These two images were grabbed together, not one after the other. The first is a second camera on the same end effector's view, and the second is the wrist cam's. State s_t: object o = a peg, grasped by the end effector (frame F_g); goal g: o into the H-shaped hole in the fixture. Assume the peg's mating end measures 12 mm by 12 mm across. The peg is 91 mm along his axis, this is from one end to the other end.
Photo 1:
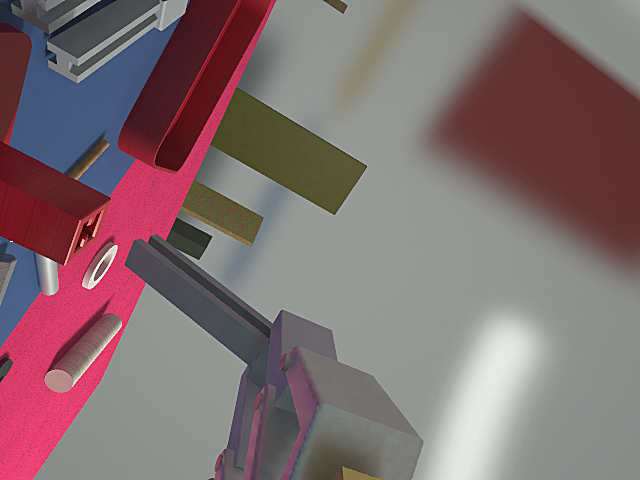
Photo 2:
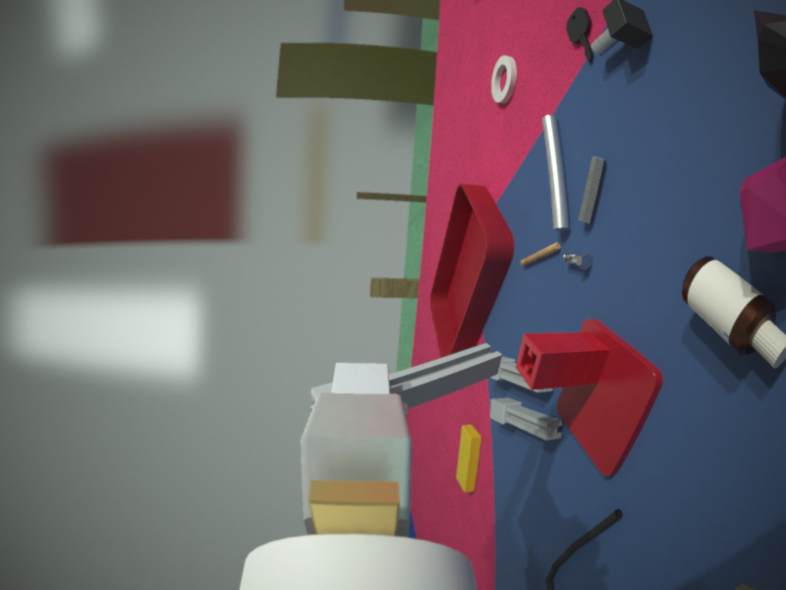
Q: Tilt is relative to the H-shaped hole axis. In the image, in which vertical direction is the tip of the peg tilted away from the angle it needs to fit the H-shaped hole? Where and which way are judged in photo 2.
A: Up
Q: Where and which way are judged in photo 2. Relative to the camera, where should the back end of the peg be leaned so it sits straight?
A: Away from the camera
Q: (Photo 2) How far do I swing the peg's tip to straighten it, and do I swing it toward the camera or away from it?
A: 18°, toward the camera
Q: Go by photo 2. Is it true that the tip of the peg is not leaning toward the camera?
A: Yes
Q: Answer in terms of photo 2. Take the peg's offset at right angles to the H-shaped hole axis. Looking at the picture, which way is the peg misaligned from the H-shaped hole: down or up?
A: Up
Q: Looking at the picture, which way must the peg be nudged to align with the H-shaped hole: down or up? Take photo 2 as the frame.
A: Down
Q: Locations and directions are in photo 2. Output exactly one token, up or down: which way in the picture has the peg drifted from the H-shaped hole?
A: up
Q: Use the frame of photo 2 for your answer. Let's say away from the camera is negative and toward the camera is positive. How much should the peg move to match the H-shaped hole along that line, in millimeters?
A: +3.5 mm
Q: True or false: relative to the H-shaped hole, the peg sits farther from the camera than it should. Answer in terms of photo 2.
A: True
